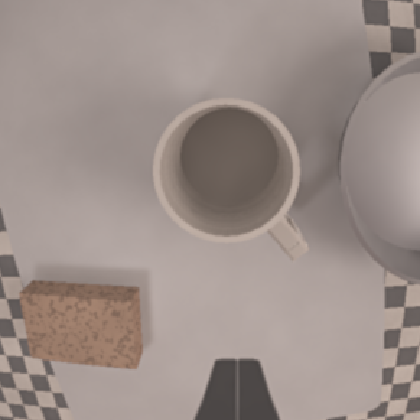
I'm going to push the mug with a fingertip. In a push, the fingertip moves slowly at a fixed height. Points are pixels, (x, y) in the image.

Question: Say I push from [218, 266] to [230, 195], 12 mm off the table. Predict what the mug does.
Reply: It slides along with almost no turn.
